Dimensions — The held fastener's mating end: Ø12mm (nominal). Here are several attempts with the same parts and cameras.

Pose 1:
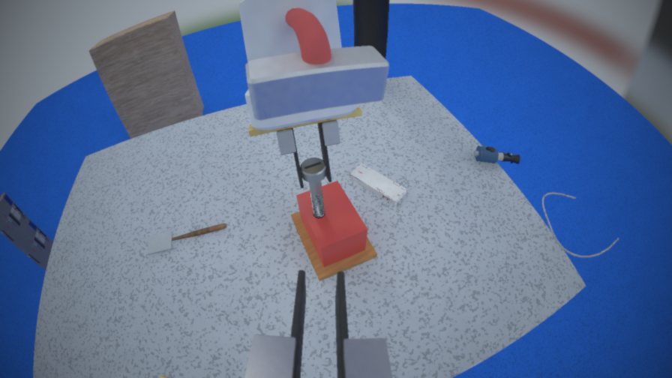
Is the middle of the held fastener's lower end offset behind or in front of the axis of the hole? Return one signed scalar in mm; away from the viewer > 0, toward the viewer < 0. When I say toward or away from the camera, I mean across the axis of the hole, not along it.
0.2

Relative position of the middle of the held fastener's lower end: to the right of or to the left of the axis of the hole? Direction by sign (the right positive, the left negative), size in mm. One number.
0.2

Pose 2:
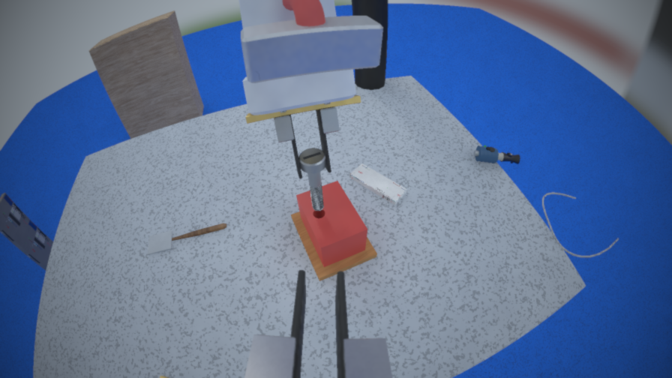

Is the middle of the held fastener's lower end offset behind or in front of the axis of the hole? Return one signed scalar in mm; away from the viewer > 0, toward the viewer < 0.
0.0

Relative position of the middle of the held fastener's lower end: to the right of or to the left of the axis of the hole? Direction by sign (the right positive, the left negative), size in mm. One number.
0.0

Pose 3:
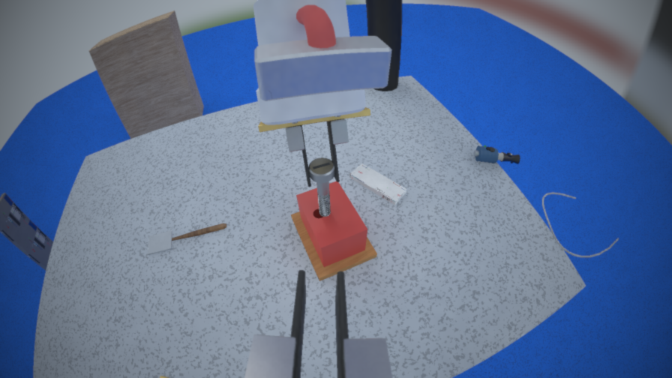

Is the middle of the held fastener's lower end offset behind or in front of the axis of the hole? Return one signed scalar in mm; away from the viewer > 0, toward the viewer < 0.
0.4

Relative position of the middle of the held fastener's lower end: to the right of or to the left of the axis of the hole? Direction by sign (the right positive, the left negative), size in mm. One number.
6.5

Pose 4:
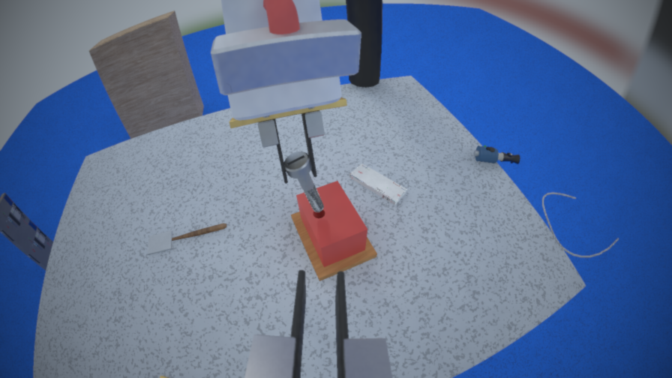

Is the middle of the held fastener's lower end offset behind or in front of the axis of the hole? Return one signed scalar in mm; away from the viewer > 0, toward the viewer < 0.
-2.8

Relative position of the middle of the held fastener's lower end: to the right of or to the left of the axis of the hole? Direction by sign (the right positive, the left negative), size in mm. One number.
0.1

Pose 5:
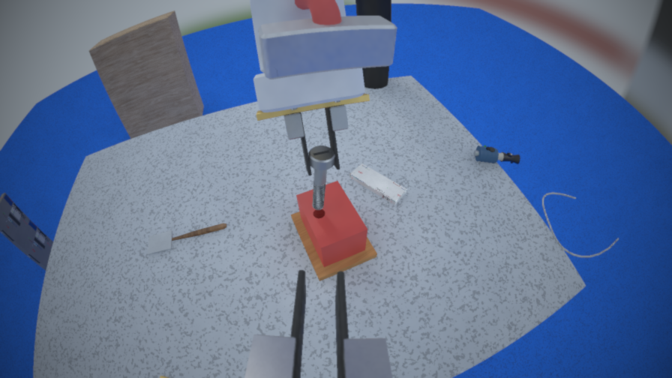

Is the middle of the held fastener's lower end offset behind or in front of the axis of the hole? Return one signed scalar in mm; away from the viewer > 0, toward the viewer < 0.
1.5

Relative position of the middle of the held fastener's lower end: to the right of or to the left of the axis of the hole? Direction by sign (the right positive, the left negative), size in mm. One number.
-0.1

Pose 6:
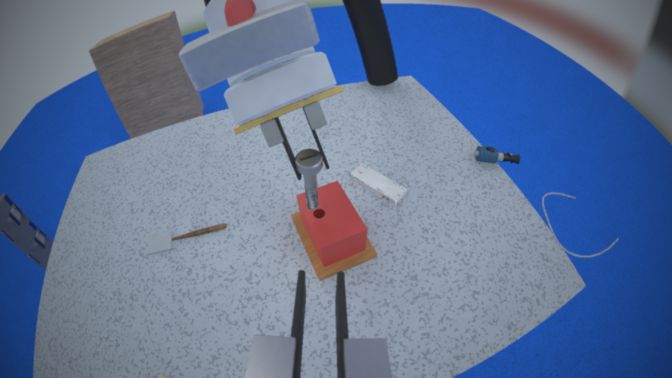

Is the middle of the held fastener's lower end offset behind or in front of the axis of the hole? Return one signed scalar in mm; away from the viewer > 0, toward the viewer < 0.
-0.5

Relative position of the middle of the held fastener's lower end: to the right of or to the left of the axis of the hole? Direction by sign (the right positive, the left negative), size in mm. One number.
-5.4

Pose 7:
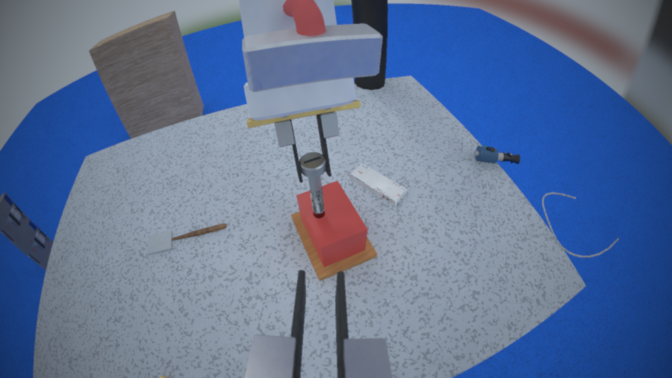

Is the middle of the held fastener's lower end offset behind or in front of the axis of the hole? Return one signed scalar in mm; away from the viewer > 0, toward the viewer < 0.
-0.3

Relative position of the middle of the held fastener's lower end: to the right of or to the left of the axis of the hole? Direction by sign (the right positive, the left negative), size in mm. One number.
0.0

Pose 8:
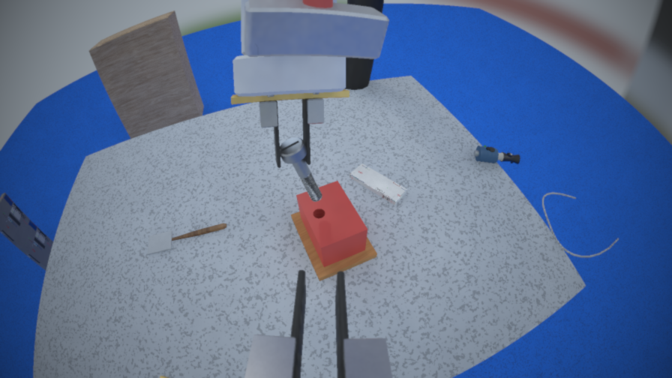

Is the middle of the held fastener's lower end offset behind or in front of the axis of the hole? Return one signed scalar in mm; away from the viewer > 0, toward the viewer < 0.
2.3

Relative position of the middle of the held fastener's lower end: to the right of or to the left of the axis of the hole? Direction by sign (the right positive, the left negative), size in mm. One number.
-0.2
